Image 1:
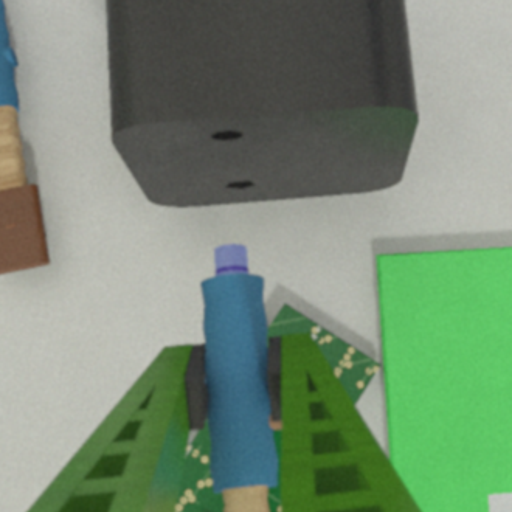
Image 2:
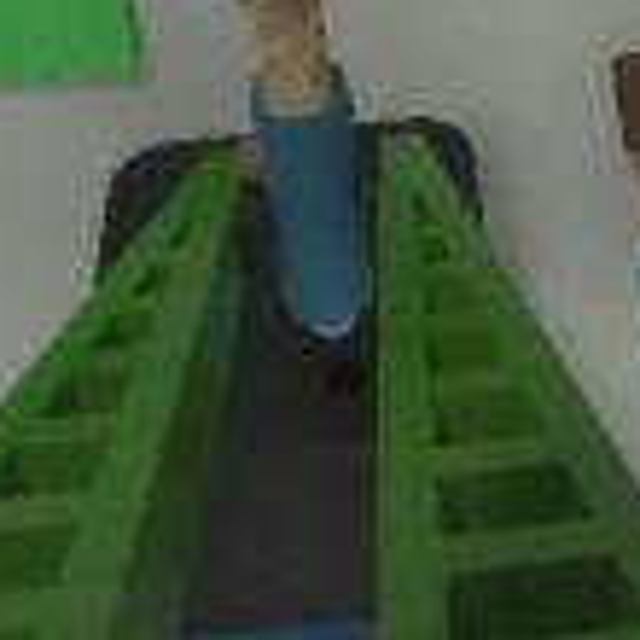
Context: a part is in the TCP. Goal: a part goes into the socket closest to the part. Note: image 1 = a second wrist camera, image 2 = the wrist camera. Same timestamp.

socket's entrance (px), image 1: (227, 135)
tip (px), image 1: (230, 248)
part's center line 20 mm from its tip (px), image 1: (239, 389)
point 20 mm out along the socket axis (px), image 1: (235, 263)
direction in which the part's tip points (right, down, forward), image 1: [-0.11, -0.95, 0.30]
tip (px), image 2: (333, 318)
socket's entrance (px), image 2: (348, 378)
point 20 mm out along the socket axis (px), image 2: (331, 255)
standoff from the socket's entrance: 19 mm
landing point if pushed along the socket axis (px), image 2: (350, 437)
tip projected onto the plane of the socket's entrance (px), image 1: (221, 119)
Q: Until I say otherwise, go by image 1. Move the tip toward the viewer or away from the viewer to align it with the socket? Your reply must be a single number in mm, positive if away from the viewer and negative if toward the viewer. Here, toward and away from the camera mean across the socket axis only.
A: 8
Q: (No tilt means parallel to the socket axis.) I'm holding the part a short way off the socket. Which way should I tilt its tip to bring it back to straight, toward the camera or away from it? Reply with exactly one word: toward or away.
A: toward
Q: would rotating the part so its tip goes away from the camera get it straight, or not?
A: no
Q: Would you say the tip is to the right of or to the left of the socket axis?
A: left
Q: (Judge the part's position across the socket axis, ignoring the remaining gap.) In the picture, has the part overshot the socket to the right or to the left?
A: It has overshot to the left.
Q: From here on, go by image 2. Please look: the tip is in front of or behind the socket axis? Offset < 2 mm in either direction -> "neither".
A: in front
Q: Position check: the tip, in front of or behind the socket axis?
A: in front
